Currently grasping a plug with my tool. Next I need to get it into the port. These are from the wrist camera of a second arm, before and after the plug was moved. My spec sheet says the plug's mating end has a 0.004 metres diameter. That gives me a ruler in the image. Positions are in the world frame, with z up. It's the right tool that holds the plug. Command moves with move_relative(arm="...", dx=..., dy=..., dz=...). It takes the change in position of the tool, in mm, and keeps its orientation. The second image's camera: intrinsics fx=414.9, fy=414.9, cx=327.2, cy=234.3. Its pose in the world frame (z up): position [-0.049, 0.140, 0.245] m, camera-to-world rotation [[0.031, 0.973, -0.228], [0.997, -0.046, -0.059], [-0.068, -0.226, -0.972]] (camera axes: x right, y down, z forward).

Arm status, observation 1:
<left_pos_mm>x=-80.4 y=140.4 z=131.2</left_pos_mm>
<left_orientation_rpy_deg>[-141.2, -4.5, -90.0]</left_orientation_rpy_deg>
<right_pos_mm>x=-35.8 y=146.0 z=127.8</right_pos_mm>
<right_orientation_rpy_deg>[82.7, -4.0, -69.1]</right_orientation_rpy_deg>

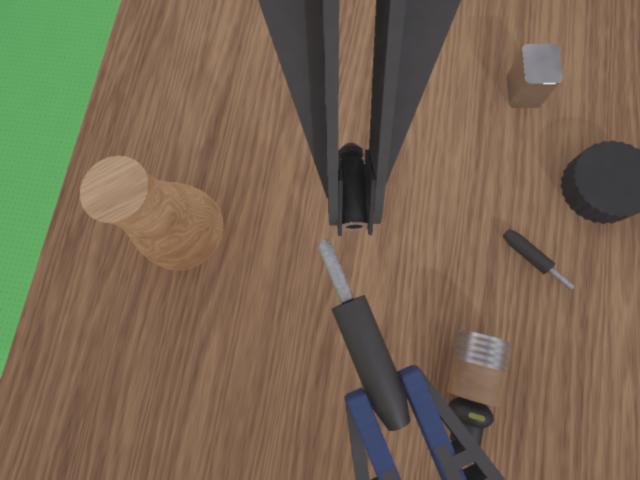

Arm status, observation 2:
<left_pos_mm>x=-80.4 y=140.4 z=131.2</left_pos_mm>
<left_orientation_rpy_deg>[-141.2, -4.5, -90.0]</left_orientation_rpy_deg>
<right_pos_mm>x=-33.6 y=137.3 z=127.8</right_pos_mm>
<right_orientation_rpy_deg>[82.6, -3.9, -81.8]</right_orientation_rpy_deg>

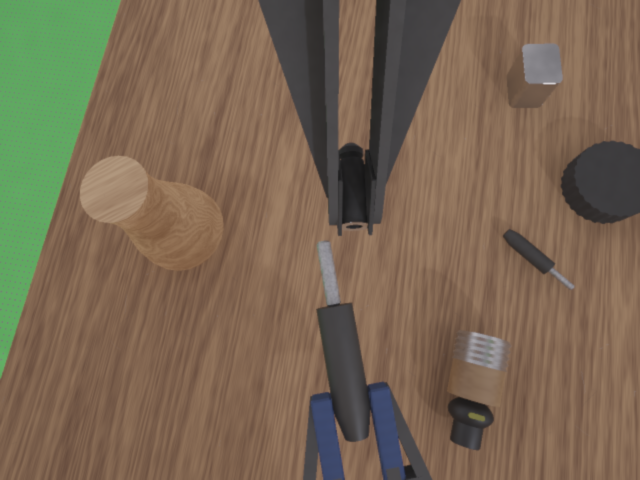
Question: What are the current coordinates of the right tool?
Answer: x=-33.6 y=137.3 z=127.8

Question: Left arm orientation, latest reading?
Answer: [-141.2, -4.5, -90.0]

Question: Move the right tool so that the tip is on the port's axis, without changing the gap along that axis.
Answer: move_relative(arm="right", dx=0.0, dy=8.8, dz=2.1)
